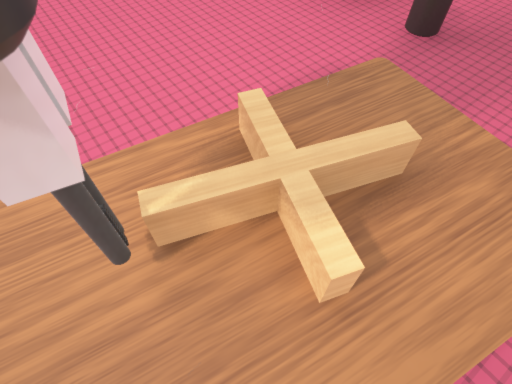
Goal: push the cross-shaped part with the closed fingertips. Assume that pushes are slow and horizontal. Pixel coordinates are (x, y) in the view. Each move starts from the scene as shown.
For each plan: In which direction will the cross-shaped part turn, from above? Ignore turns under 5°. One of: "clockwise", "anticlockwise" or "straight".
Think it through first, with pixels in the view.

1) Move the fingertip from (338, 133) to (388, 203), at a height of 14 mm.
Center of mass: (286, 181)
Looking along the push, its line passes 50 mm left of the center of mass.
Pushing on the left turns it clockwise.
Answer: clockwise

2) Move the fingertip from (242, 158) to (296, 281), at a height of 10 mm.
Center of mass: (286, 181)
Looking along the push, its line passes 17 mm right of the center of mass.
Pushing on the right turns it counterclockwise.
Answer: anticlockwise
